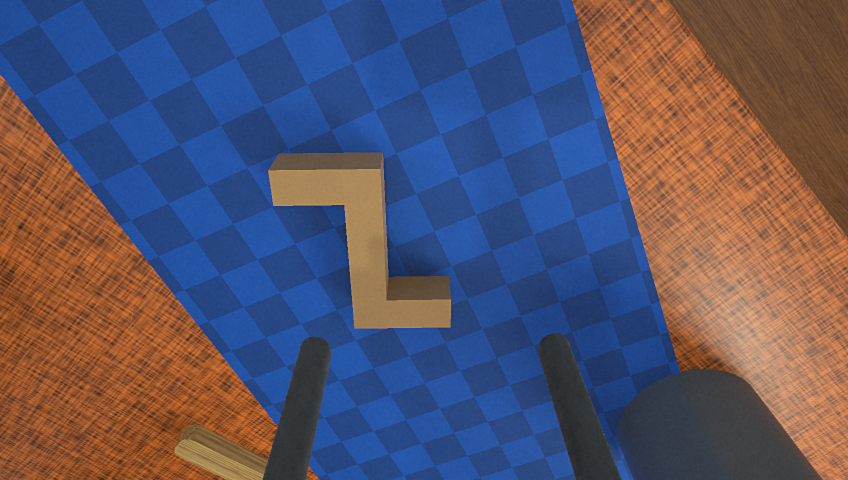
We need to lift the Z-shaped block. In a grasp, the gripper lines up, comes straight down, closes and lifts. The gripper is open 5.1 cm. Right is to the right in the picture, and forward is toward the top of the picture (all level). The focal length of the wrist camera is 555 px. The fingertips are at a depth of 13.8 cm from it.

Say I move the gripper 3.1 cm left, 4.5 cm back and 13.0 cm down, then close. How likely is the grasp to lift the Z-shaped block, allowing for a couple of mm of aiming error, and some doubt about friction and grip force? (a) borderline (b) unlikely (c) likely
c

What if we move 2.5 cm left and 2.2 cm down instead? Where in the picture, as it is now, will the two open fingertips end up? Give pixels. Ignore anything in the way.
(250, 299) and (432, 296)

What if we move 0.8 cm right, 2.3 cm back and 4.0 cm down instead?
(376, 323) and (530, 321)
